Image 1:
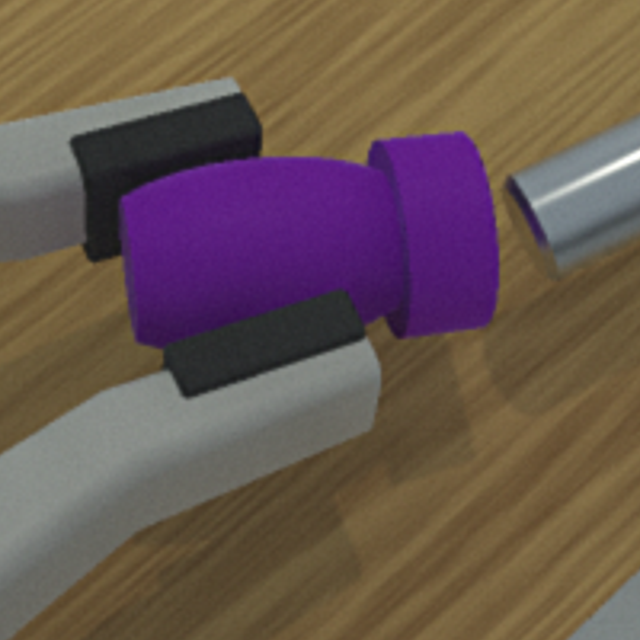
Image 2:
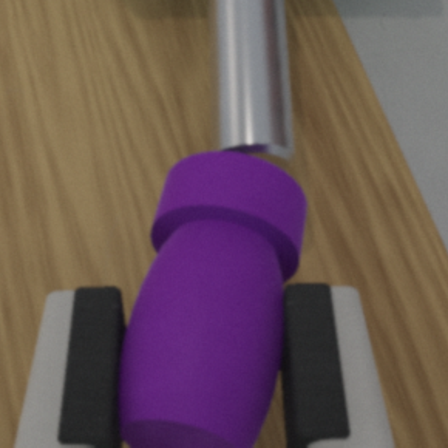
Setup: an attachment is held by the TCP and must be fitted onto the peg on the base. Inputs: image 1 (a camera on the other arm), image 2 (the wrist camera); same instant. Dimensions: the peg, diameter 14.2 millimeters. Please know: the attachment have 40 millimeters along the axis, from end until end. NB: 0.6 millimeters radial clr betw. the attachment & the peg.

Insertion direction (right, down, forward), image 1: [0.88, -0.42, 0.23]
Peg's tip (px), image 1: (523, 232)

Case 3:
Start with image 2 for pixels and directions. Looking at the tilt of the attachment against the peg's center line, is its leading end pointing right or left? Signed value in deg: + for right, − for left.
12

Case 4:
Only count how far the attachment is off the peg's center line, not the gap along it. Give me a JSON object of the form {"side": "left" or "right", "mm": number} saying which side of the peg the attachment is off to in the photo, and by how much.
{"side": "left", "mm": 3.2}
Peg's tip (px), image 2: (253, 166)
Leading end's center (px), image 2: (235, 195)
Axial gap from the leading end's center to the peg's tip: 5.2 mm
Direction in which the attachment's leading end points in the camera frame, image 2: [0.19, -0.67, 0.71]

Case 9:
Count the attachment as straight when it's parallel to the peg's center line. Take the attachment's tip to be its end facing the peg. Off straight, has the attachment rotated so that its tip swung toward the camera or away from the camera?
Away from the camera

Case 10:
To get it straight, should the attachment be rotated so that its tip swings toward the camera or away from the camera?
Toward the camera
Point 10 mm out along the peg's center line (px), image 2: (256, 224)
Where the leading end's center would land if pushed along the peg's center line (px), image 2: (234, 165)
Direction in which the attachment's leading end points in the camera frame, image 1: [0.93, -0.10, 0.34]
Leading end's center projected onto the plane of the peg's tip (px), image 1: (511, 210)
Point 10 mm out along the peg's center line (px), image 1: (448, 268)
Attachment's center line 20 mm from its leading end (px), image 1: (304, 249)
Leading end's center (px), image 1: (472, 229)
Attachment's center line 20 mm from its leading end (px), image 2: (211, 307)

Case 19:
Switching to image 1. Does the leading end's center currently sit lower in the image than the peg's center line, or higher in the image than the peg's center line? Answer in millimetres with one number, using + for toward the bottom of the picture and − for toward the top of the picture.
-3.0
